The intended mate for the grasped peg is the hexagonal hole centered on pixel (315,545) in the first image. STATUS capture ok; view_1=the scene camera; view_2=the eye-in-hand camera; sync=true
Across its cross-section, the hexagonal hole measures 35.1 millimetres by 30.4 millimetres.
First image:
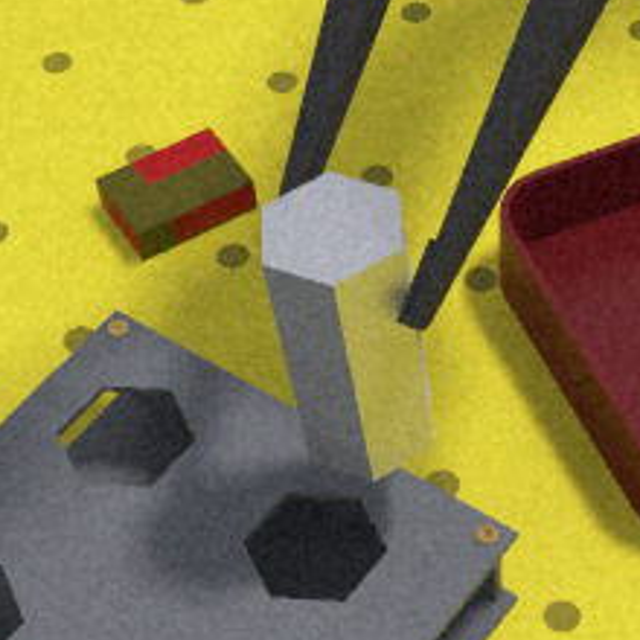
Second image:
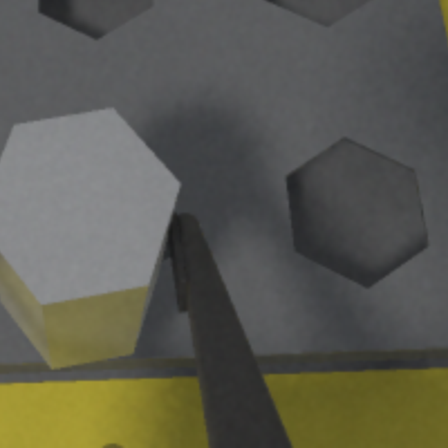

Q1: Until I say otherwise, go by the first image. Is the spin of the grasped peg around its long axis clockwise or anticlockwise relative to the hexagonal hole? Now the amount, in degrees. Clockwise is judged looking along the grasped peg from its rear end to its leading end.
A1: clockwise, 21°

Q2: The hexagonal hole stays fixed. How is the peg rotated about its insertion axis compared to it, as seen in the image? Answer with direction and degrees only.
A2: clockwise 21 degrees

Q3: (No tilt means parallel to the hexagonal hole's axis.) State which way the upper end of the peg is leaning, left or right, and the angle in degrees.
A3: Left, 3 degrees

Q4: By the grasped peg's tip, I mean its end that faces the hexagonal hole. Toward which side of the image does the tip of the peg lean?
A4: Right

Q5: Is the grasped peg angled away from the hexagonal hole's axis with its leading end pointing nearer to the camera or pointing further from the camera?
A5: nearer

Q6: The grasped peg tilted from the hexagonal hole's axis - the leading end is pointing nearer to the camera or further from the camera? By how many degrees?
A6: nearer, 3°

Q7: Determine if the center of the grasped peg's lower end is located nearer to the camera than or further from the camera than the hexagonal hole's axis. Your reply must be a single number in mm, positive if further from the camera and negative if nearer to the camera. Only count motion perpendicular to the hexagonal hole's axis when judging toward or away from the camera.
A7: +13

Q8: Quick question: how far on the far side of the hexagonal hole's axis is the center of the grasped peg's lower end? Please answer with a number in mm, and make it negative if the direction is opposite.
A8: +13
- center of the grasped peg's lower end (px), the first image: [370, 425]
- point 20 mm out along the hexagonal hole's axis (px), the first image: [307, 497]
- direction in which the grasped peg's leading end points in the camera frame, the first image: [0.10, 0.57, 0.82]
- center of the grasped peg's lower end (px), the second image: [80, 288]
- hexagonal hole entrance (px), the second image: [103, 221]
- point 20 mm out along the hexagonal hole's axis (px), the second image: [97, 197]
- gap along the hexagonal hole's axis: 27 mm
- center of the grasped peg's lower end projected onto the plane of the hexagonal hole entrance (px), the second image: [90, 313]
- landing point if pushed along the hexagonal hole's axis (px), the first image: [377, 493]

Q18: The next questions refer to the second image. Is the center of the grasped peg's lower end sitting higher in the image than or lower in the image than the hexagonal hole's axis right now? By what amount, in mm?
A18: lower, 21 mm
